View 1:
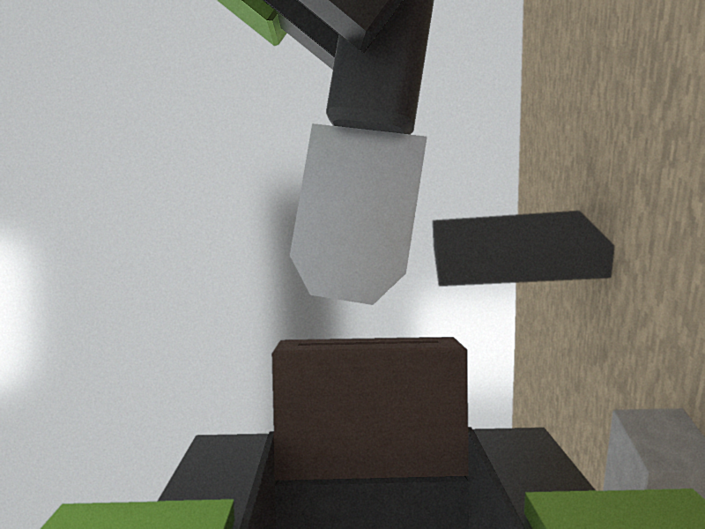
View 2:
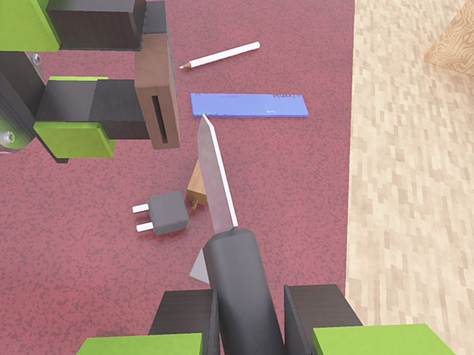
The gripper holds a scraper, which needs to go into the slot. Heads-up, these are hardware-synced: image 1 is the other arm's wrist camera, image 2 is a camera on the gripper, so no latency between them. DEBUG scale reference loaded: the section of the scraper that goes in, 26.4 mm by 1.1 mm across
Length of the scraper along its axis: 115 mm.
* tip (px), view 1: (341, 300)
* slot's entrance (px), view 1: (368, 343)
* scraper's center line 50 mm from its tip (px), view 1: (376, 82)
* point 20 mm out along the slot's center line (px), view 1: (366, 240)
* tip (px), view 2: (200, 124)
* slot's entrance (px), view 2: (160, 121)
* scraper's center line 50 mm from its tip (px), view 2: (234, 272)
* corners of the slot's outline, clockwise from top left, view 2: (151, 95), (157, 95), (168, 143), (163, 143)
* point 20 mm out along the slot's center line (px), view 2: (162, 169)
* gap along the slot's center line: 7 mm
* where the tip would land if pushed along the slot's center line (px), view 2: (198, 109)
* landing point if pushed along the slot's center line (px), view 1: (342, 330)
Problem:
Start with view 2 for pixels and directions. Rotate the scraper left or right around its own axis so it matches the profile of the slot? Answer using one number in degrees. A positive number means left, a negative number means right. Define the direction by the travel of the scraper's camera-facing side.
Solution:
9
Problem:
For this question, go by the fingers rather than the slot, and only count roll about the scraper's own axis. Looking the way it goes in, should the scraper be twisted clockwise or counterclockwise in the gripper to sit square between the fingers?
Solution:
It should be twisted counterclockwise in the gripper.
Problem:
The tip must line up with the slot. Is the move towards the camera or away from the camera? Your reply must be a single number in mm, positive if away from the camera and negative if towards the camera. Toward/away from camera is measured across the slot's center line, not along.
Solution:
6
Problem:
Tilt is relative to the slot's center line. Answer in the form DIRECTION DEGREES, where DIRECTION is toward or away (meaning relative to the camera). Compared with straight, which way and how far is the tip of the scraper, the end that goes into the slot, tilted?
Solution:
toward 10
